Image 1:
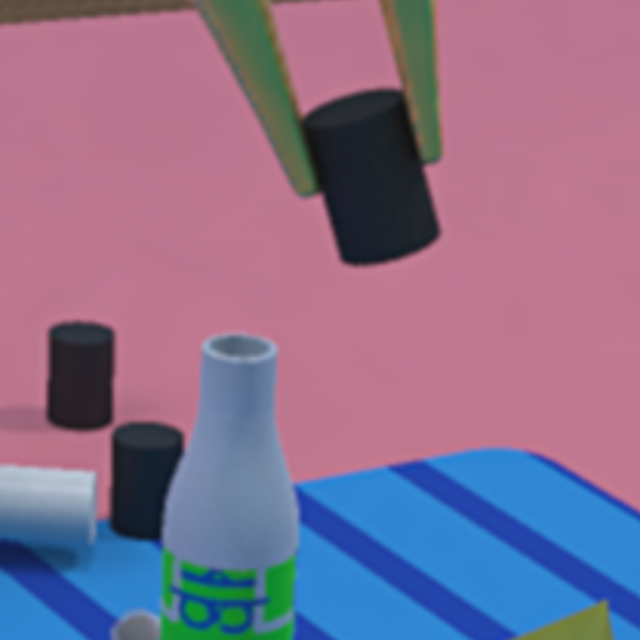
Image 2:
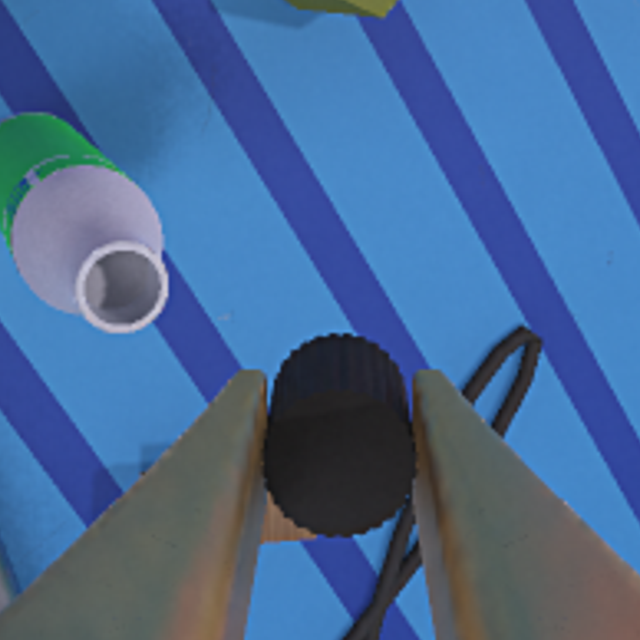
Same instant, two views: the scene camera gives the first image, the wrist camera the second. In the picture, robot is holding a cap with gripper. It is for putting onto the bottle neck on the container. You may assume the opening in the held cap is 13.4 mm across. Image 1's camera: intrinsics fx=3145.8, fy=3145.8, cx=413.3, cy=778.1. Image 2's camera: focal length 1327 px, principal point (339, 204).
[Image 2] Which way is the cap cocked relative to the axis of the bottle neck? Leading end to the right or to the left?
right
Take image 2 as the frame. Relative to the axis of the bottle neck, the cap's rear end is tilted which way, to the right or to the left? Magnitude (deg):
left, 19 degrees
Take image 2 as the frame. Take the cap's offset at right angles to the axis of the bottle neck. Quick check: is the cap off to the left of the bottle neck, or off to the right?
It's off to the right.
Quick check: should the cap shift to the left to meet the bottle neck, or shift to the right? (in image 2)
It should shift to the left.
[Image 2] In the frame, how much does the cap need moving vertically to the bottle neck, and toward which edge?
10.9 mm, toward the top edge
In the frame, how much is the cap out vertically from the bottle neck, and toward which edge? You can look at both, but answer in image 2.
10.9 mm, toward the bottom edge
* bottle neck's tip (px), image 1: (239, 346)
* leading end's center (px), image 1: (390, 245)
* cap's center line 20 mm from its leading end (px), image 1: (358, 128)
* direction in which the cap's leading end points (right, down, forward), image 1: [0.25, 0.85, 0.45]
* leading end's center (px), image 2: (339, 397)
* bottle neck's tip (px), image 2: (122, 287)
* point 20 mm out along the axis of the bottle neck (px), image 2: (150, 325)
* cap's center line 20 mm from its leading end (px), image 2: (339, 452)
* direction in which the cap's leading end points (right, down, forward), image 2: [0.00, -0.16, 0.99]
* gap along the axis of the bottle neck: 22.5 mm
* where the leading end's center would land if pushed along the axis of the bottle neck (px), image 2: (288, 349)
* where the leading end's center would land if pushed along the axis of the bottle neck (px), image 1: (381, 376)
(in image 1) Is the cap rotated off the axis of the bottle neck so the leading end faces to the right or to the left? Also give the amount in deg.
right, 19 degrees
